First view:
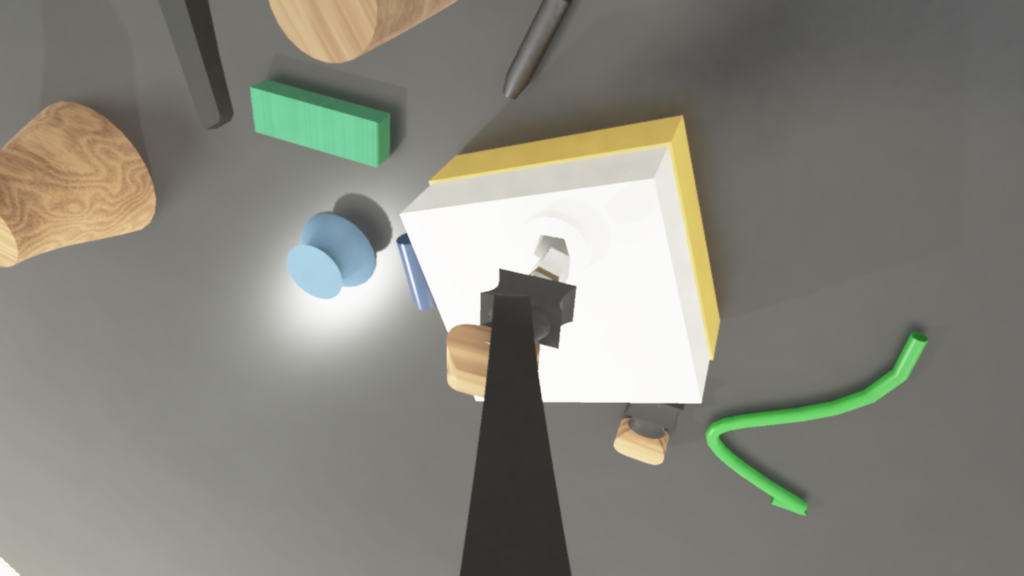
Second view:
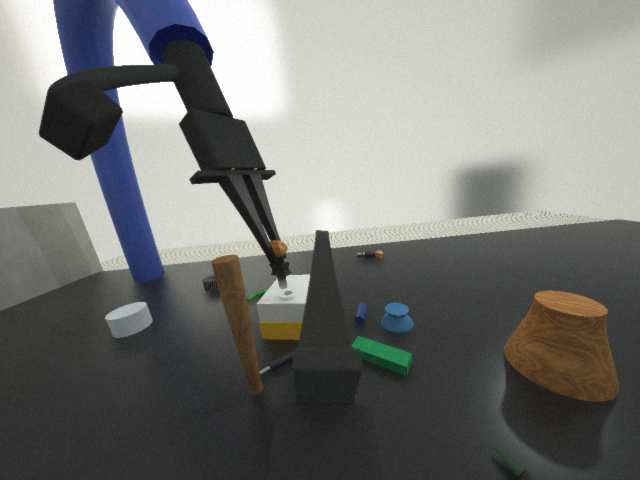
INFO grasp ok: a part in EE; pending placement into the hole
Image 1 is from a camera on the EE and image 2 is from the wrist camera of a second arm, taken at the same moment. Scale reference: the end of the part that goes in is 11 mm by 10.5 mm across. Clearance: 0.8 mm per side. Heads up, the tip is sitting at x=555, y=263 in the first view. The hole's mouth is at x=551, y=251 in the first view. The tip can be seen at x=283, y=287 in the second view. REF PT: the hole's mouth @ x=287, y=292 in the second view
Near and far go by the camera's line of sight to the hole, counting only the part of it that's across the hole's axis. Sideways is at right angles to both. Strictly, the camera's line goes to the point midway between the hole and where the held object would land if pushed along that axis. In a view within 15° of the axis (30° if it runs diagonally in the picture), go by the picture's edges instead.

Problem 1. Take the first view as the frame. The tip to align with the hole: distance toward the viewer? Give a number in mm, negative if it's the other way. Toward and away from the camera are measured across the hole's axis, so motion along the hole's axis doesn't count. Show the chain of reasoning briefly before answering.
The first view: tip at x=555, y=263, hole at x=551, y=251
The second view: tip at x=283, y=287, hole at x=287, y=292
Let g be the gap along the axis, d the offset away from the first view's camera, and s the offset to the right in the first view
s ≈ 3.0 mm
In the first view it looks 2.5 mm out along the axis: 0.58 g + 0.82 d - 0.01 s = 2.5
In the second view it looks 8.0 mm out along the axis: 0.9 g + 0.2 d + 0.39 s = 8.0
Solving: g = 8.2 mm, d = -2.7 mm
Answer: -2.7
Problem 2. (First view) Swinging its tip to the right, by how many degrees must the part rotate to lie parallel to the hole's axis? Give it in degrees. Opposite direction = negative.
-1
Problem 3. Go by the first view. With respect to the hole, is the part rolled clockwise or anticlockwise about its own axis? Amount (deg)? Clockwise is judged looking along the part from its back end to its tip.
Clockwise, 19°
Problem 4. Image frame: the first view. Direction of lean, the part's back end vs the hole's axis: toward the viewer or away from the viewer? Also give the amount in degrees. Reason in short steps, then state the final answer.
If it were straight, the part would be seen about 36° from end-on
It's seen about 34° from end-on
Its back end leans 36 - 34 = 2° toward the viewer, so its tip points away from the viewer
Answer: Toward, 2°
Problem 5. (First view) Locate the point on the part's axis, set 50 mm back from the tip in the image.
x=496, y=357
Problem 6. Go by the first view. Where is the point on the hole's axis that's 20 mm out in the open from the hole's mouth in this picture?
x=531, y=284
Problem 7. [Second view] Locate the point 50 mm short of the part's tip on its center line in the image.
x=276, y=250
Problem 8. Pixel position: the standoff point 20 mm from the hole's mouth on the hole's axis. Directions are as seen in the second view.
x=285, y=278
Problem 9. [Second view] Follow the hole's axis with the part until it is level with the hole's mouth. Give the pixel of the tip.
x=284, y=293
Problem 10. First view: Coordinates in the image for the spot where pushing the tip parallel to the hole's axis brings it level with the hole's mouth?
x=563, y=250
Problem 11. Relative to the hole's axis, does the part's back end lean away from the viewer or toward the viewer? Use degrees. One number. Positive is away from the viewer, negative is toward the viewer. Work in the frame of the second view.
-2
